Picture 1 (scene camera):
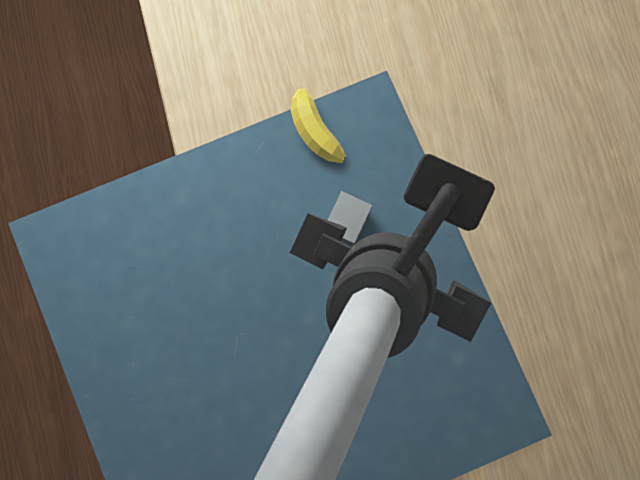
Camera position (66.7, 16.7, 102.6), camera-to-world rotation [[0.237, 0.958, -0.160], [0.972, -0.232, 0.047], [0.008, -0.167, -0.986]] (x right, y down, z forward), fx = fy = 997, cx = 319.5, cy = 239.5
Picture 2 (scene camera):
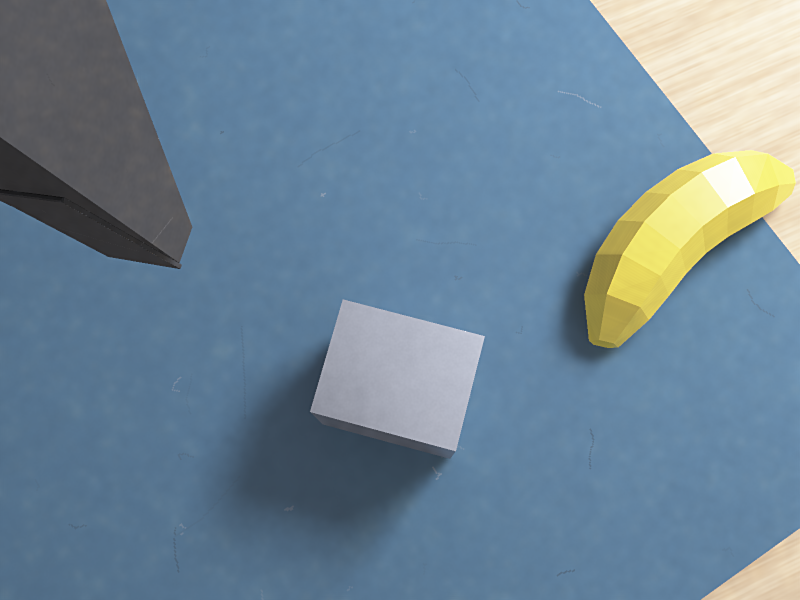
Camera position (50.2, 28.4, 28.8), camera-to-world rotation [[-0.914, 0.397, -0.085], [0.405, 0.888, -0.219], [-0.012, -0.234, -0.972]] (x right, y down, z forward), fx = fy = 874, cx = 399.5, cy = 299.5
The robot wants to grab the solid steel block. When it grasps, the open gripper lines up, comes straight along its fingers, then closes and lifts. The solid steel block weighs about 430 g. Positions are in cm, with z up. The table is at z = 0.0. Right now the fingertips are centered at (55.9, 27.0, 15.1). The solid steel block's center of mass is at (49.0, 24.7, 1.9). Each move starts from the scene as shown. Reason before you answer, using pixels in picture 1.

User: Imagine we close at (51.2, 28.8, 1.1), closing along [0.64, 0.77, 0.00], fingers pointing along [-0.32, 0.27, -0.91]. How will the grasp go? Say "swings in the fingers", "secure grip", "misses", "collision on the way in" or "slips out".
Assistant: Open fingertips: (345, 211) and (436, 255)
Their height above the table: 1.1 cm
Way in: a finger hits the solid steel block at (337, 224).
Answer: collision on the way in

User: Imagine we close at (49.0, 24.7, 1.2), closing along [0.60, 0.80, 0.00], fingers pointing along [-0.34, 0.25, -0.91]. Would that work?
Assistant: Open fingertips: (300, 202) and (393, 242)
Their height above the table: 1.2 cm
Way in: clear.
The fingers overlap it by 3.2 cm from their tips.
Width at the pads: 3.4 cm
Once gripped, the pads press on it head-on.
Weight: about 430 g
Center of mass: (347, 220)
The pads can hold that.
Answer: Yes.

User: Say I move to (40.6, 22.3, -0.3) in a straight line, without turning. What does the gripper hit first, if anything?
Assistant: Path of the gripper's tip: (396, 261) to (305, 154)
Height above the table: 15.1 cm to -0.3 cm
After 16.2 cm, a finger hits the solid steel block at (369, 209).
Answer: The solid steel block

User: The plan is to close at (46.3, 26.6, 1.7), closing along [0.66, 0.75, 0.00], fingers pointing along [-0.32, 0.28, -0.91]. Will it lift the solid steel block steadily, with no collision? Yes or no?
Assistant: Open fingertips: (314, 169) and (403, 215)
Their height above the table: 1.7 cm
Way in: clear.
The fingers overlap it by 2.6 cm from their tips.
Width at the pads: 3.4 cm
Once gripped, the pads press on it head-on.
Weight: about 430 g
Center of mass: (347, 220)
The pads can hold that.
Answer: Yes

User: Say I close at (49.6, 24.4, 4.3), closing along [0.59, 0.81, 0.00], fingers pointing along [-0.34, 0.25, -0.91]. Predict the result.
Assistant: Open fingertips: (298, 202) and (394, 241)
Their height above the table: 4.3 cm
Way in: clear.
Between the pads: nothing. They close 0.2 cm short of it.
Answer: The fingers miss it, and close on air.

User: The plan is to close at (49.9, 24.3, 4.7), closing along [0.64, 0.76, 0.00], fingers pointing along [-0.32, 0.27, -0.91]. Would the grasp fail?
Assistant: Open fingertips: (299, 202) and (393, 248)
Their height above the table: 4.7 cm
Way in: clear.
Between the pads: nothing. They close 0.7 cm short of it.
Answer: Yes.
